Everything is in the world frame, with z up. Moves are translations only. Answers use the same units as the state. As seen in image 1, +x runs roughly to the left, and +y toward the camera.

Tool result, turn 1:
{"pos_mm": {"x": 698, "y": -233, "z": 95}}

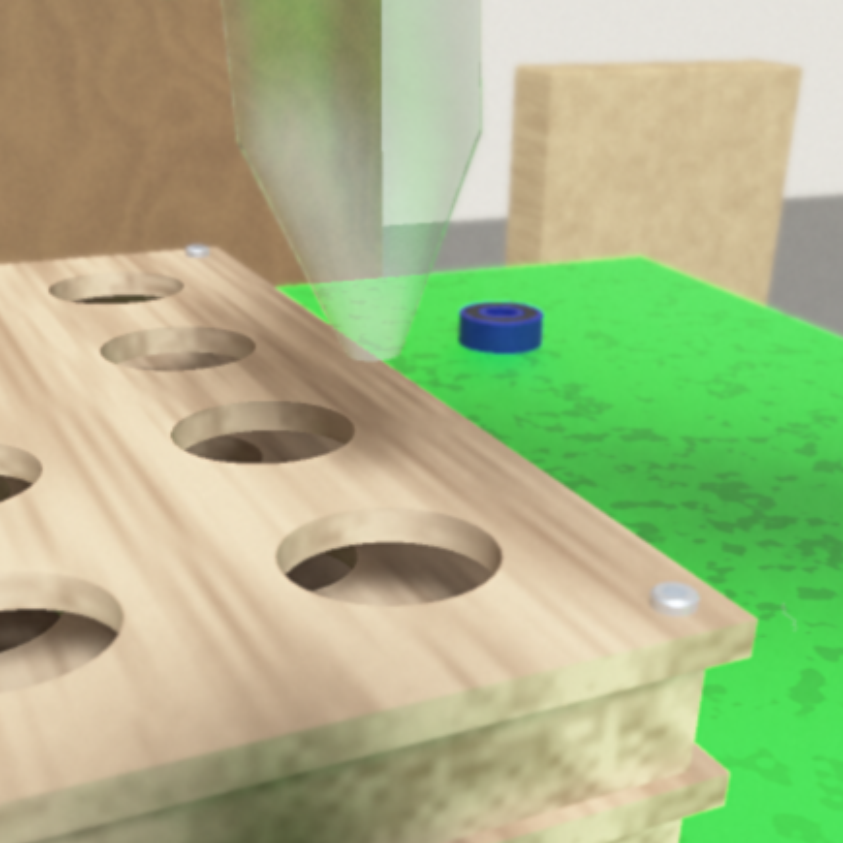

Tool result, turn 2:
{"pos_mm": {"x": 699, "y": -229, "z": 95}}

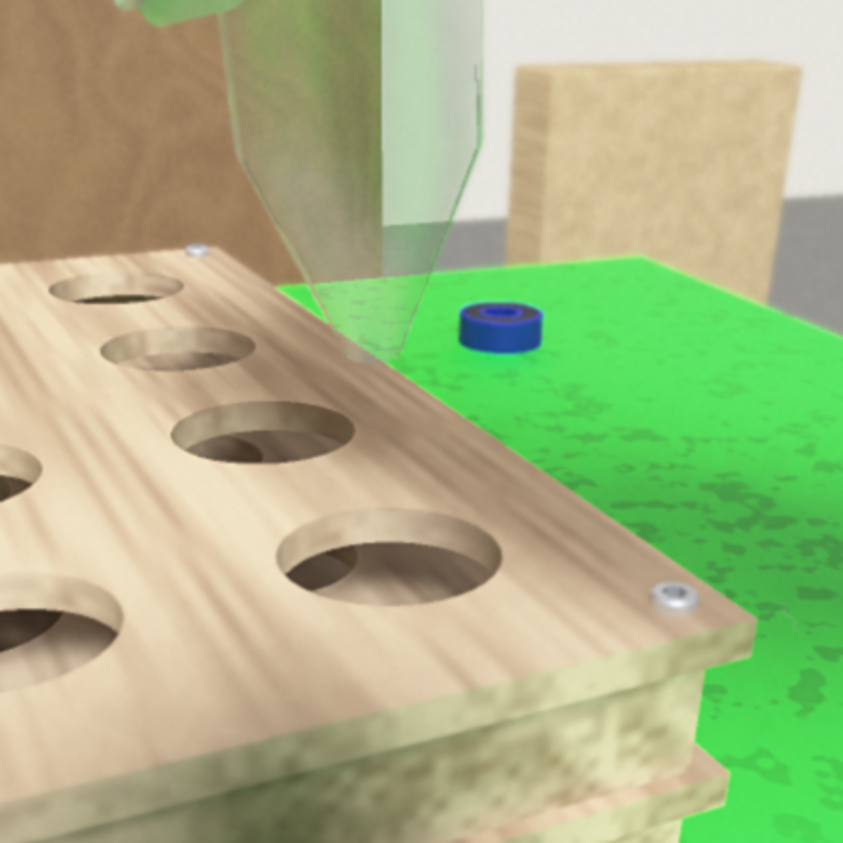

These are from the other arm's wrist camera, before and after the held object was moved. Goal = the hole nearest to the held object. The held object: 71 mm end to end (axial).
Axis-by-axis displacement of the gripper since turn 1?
{"x": 1, "y": 4, "z": 0}

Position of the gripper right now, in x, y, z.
{"x": 699, "y": -229, "z": 95}
